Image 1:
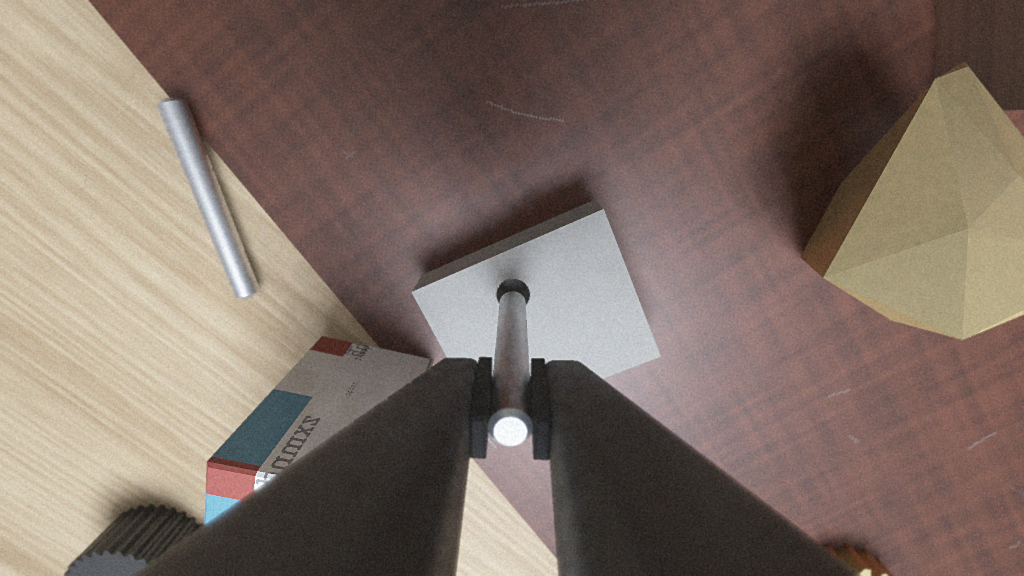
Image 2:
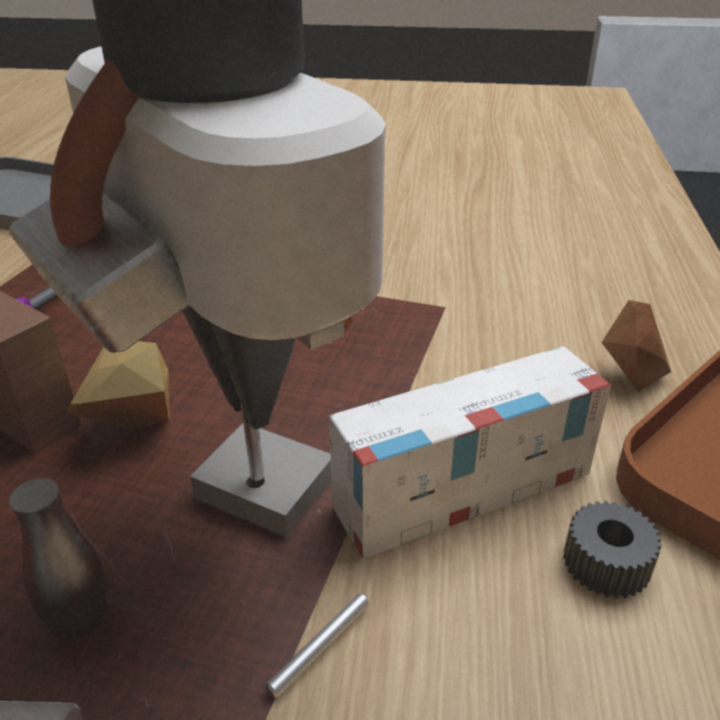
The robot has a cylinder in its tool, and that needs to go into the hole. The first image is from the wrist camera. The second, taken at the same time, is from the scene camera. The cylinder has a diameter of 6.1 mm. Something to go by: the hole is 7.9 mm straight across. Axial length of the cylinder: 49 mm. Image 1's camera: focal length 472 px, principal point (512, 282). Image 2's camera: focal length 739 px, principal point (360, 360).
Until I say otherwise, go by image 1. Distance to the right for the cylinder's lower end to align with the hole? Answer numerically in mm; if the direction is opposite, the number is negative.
0.1
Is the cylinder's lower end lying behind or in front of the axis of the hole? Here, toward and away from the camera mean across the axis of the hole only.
behind
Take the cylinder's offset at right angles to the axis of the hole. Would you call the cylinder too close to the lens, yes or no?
No
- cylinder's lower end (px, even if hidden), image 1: (512, 302)
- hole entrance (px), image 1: (513, 294)
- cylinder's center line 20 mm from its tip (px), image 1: (511, 339)
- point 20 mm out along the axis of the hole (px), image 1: (512, 329)
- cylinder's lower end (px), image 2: (257, 476)
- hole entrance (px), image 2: (255, 481)
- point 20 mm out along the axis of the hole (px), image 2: (251, 446)
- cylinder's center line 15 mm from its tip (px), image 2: (254, 450)
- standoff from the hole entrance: 2.1 mm
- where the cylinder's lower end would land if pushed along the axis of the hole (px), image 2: (257, 480)
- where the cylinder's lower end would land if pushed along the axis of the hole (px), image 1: (512, 299)
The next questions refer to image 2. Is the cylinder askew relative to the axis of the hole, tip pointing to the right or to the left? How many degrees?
0.2° right
